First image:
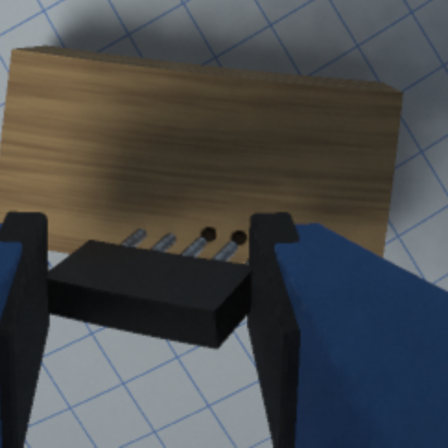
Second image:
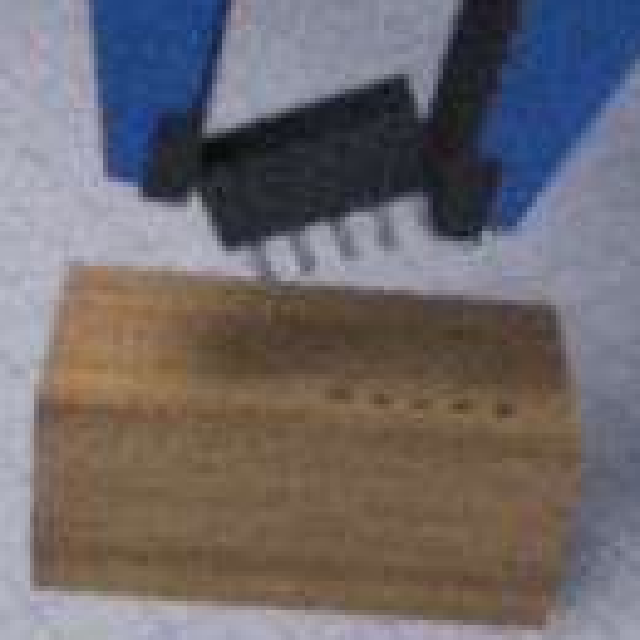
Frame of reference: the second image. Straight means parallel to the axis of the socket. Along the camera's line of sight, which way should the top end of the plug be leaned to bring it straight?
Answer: Away from the camera
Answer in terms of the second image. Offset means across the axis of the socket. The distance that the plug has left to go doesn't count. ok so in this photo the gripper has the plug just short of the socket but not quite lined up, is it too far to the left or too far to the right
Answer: too far to the left
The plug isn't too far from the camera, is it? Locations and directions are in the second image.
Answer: Yes, it is.
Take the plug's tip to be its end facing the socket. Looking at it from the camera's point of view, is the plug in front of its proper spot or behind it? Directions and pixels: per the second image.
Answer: behind
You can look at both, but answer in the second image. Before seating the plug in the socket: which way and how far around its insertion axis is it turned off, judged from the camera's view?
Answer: counterclockwise 7°
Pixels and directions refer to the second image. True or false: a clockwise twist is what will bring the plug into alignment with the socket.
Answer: True
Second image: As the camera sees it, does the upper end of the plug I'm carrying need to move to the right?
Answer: Yes
